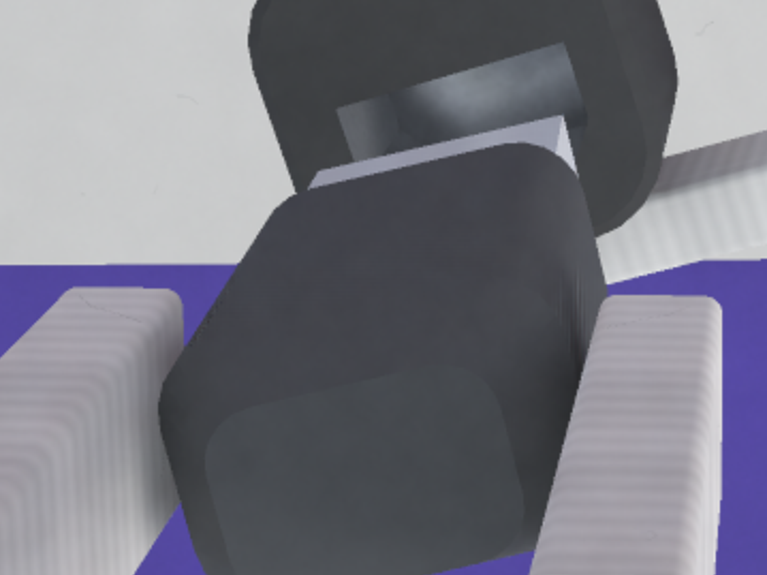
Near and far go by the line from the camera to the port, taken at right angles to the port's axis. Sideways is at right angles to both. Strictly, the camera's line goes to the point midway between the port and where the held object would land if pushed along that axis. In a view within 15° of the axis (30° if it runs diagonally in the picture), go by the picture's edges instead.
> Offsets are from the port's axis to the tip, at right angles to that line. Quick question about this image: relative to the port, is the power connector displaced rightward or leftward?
It's displaced rightward.

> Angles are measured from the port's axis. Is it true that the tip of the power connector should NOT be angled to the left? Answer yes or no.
yes

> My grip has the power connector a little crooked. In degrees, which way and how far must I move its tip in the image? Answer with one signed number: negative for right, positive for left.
-3°

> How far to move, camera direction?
2 mm toward the camera.

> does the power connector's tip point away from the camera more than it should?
yes

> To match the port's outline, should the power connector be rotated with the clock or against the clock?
against

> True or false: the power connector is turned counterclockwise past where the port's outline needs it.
False
